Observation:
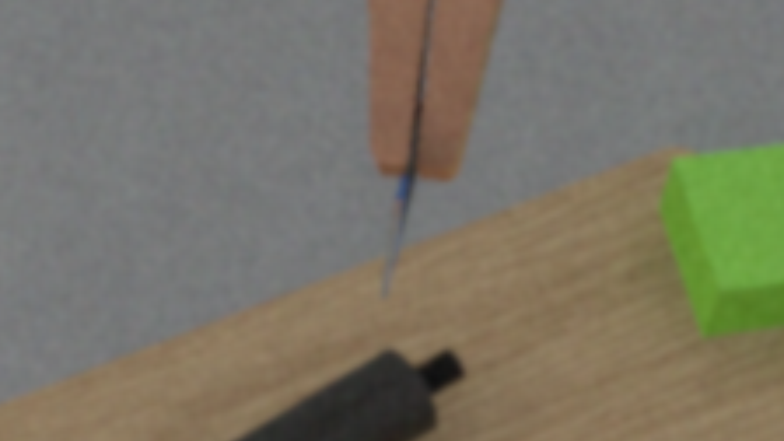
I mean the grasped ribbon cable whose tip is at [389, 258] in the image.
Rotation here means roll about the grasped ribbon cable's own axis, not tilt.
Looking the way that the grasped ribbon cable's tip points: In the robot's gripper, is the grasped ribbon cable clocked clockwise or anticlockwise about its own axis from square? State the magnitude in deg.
5° anticlockwise
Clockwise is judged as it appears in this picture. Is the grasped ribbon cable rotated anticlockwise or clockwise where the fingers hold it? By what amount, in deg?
5° clockwise
